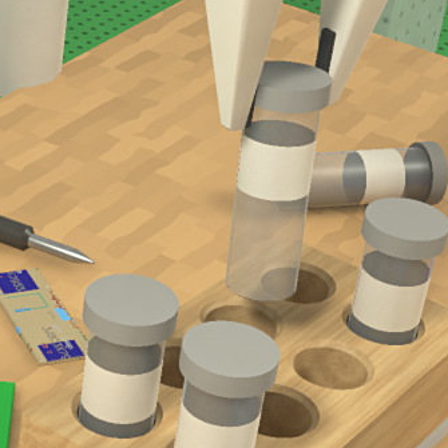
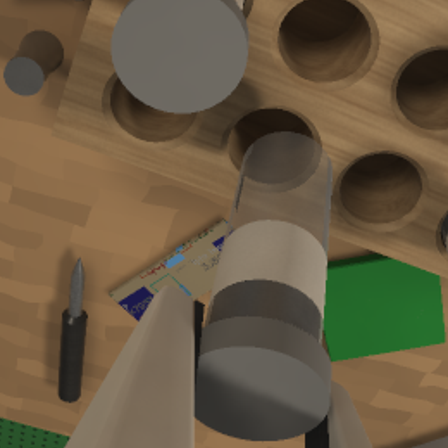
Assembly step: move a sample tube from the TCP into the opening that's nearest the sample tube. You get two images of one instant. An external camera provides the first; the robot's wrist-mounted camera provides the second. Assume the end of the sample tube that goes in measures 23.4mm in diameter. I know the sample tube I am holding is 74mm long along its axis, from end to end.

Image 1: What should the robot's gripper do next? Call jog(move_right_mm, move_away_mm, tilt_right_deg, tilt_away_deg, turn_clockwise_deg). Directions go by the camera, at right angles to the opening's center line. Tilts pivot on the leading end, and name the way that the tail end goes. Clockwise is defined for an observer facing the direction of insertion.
jog(-4.1, 4.6, 3, -6, 0)
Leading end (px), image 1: x=260, y=287
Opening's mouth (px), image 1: x=241, y=320
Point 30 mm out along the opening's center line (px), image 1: x=255, y=245
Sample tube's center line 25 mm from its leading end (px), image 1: x=268, y=218
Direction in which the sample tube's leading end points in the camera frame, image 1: [-0.06, 0.89, 0.45]
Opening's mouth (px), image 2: x=271, y=150
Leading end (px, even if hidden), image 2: x=287, y=168
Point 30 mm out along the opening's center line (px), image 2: x=270, y=210
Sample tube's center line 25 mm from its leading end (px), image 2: x=278, y=229
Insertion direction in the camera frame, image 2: [0.01, -0.60, 0.80]
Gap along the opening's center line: 17 mm
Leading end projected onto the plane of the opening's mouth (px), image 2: x=286, y=136
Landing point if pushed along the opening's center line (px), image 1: x=252, y=329
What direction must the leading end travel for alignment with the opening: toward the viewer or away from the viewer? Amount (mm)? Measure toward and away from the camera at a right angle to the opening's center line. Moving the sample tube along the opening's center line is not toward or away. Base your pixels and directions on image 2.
Away, 4 mm
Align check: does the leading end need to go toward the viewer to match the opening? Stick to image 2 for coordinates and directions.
No
